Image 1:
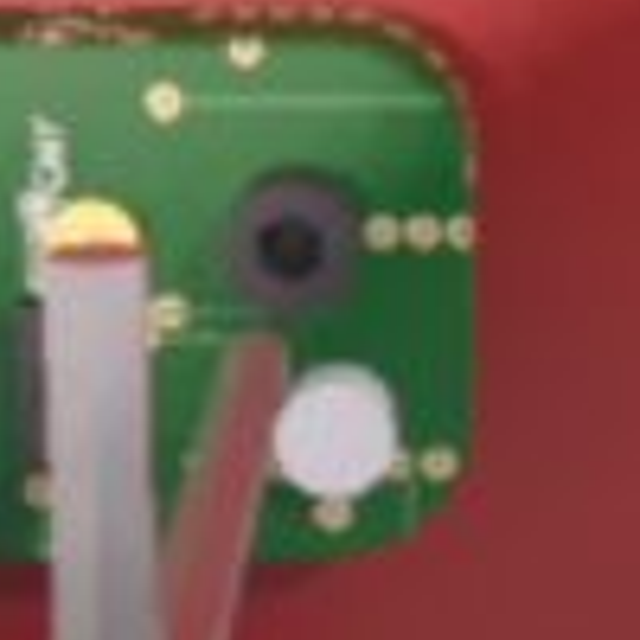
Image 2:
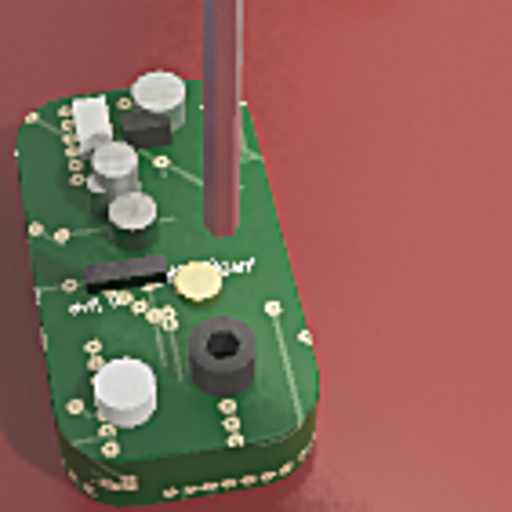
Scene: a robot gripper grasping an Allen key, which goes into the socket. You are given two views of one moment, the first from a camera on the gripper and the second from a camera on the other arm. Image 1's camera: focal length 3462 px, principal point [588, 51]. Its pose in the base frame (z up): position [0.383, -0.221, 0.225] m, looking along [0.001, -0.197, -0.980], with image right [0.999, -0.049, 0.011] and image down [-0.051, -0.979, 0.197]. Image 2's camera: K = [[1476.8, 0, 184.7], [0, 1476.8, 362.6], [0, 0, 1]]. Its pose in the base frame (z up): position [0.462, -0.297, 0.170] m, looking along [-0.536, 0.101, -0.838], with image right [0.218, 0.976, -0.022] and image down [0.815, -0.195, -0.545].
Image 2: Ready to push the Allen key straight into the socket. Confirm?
Yes. It's lined up and straight, so push it straight in.
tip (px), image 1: [257, 360]
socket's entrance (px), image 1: [289, 250]
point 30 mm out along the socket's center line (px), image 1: [247, 393]
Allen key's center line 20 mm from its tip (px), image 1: [226, 474]
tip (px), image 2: [221, 225]
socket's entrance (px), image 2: [222, 344]
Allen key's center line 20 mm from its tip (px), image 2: [222, 100]
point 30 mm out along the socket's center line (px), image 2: [222, 186]
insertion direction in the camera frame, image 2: [0.02, 0.55, 0.84]
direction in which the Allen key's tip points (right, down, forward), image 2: [0.02, 0.54, 0.84]
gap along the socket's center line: 23.4 mm
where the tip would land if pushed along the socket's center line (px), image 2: [221, 344]
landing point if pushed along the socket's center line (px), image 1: [289, 252]
